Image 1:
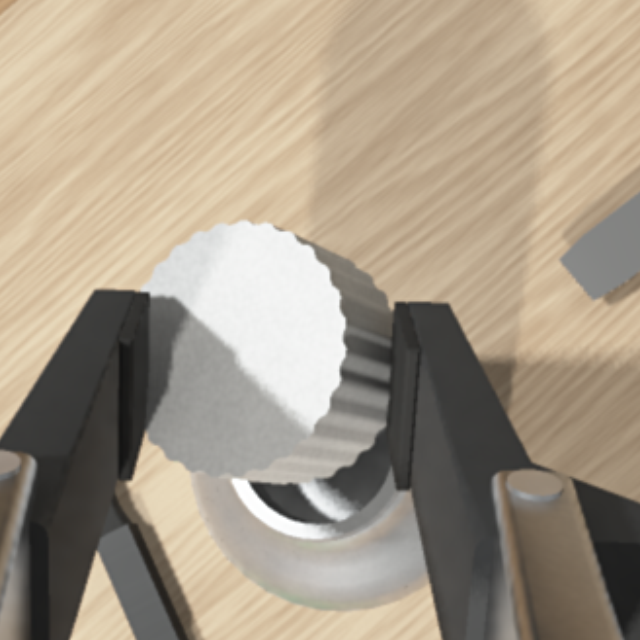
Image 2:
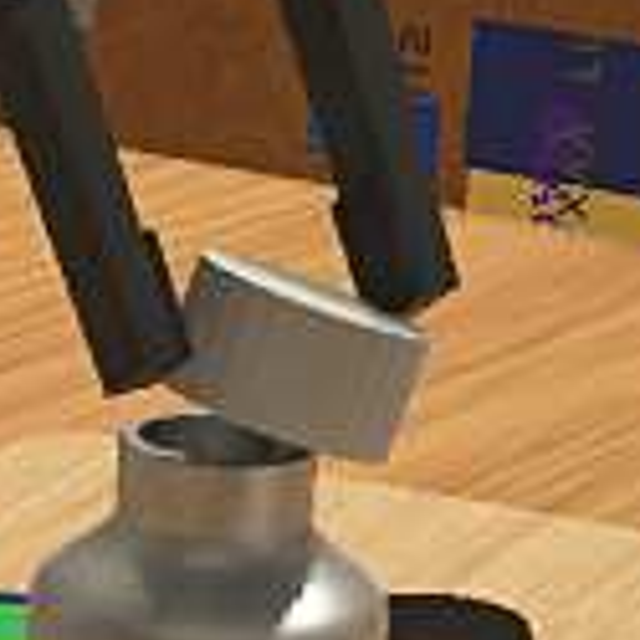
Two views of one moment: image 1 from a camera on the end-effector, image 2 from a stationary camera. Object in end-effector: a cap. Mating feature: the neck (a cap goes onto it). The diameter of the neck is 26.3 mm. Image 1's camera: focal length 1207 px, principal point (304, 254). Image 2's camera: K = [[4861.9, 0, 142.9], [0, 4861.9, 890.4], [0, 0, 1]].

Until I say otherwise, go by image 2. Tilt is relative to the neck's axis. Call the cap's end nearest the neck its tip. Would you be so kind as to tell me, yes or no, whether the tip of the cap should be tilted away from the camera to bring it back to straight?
Yes
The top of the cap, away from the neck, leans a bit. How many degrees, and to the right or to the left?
17° to the right
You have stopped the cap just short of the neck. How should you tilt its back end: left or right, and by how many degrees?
Left, 17°
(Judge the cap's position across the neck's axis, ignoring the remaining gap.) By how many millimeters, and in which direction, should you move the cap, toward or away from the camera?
8.5 mm away from the camera
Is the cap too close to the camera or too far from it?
Too close
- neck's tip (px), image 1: (315, 444)
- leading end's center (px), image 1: (294, 364)
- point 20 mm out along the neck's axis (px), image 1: (289, 436)
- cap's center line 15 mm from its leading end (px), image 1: (238, 349)
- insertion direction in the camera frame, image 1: [0.17, 0.20, 0.97]
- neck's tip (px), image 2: (218, 436)
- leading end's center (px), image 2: (270, 418)
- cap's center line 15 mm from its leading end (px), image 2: (311, 310)
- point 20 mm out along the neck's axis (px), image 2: (227, 287)
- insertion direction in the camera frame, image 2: [-0.05, 0.93, 0.35]
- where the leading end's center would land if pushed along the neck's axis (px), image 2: (267, 456)
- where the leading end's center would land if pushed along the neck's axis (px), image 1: (301, 368)
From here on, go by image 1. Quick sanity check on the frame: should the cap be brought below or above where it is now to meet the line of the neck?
Below
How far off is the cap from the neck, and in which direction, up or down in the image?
10.5 mm up
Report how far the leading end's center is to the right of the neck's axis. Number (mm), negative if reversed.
-2.0
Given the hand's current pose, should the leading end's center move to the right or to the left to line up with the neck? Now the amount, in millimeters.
right, 2.0 mm
